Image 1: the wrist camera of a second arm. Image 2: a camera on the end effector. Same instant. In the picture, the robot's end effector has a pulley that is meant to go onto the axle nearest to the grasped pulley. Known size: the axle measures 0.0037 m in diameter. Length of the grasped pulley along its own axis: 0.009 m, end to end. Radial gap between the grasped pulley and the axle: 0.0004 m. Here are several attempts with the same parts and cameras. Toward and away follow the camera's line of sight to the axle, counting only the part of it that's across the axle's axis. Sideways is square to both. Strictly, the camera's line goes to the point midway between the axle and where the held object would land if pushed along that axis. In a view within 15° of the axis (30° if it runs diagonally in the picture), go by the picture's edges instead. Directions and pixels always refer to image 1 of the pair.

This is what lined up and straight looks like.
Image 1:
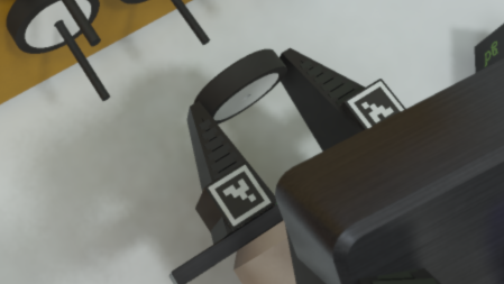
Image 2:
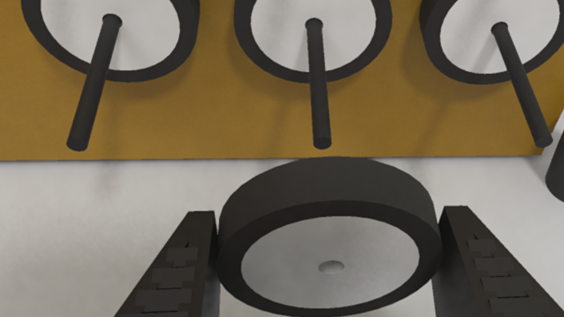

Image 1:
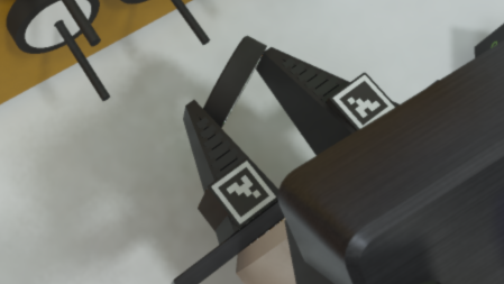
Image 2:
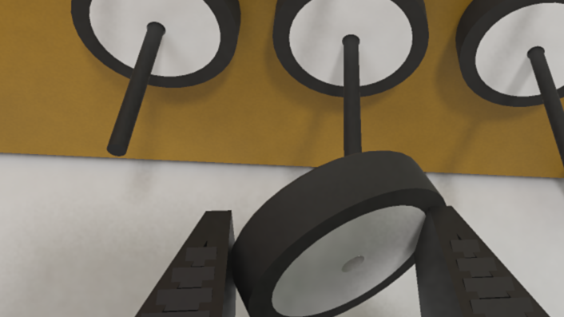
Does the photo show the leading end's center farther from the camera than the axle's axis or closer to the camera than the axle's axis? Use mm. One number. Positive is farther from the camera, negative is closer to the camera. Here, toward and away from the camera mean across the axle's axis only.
-4.8
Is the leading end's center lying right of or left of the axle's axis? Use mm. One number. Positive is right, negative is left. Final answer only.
-3.5
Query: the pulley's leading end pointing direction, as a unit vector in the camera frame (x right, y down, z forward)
[-0.86, -0.49, 0.13]

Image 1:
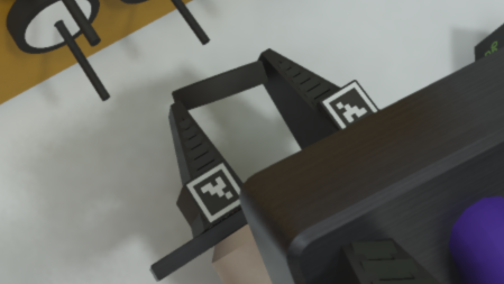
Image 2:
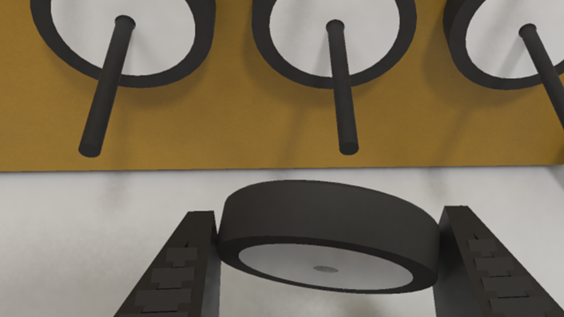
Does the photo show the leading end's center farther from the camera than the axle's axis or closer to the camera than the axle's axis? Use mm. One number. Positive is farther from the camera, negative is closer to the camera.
2.8
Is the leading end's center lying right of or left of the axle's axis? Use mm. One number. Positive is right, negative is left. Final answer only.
-4.9
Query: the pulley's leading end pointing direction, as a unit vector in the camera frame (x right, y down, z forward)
[-0.34, -0.94, -0.03]

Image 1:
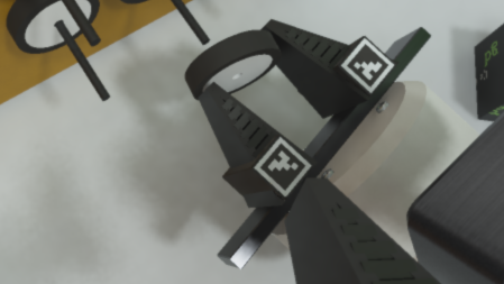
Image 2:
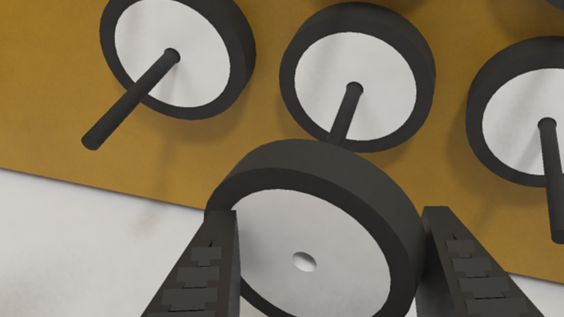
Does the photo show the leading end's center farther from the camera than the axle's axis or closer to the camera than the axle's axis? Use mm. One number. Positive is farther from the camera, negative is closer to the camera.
1.3
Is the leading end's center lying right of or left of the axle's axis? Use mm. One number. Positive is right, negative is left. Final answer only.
3.3
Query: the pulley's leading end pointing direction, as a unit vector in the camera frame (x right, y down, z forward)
[-0.39, -0.87, 0.29]

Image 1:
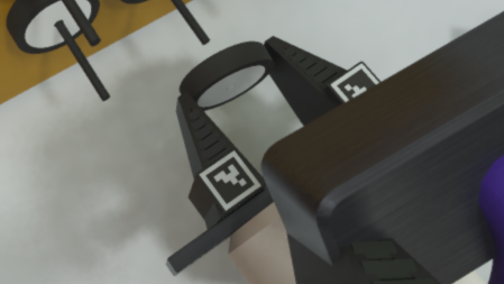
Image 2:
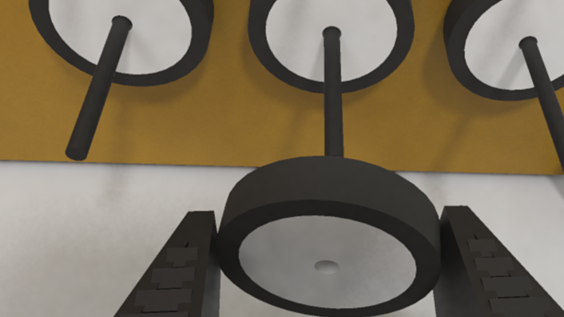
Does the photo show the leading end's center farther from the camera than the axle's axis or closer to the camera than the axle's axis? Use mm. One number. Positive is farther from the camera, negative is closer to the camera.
3.0
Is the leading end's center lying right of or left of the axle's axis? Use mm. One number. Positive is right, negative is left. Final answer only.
-1.4
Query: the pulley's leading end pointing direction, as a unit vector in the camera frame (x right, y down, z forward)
[-0.43, -0.86, 0.28]
